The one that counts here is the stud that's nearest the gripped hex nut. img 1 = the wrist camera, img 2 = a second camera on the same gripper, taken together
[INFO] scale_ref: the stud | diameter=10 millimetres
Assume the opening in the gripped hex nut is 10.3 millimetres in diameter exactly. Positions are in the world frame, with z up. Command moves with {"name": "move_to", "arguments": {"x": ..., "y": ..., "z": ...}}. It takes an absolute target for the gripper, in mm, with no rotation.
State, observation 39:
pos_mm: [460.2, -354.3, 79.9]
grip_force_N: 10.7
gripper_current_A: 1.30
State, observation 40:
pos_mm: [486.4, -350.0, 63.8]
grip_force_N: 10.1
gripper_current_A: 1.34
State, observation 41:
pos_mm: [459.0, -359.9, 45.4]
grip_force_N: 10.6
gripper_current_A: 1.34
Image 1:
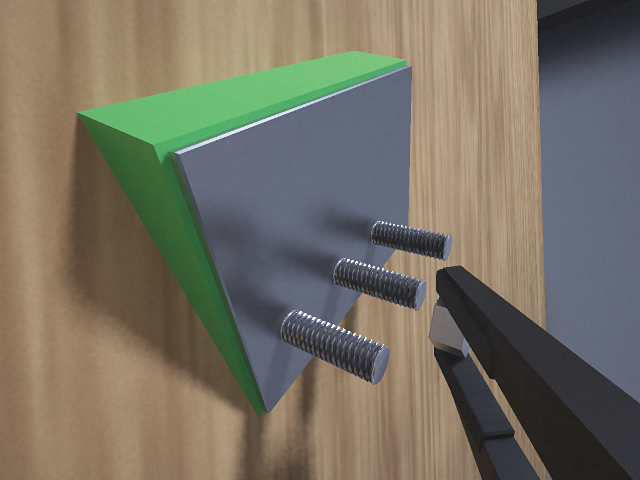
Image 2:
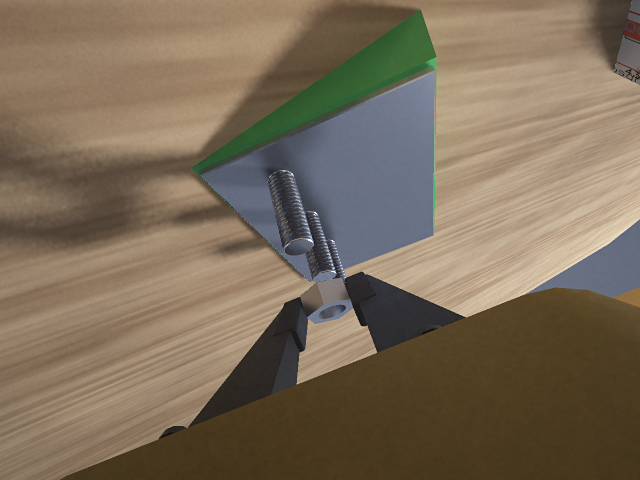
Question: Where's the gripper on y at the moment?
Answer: -359.9

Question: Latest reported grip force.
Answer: 10.6 N

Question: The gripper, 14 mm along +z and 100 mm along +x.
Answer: {"name": "move_to", "arguments": {"x": 559.0, "y": -359.9, "z": 59.4}}
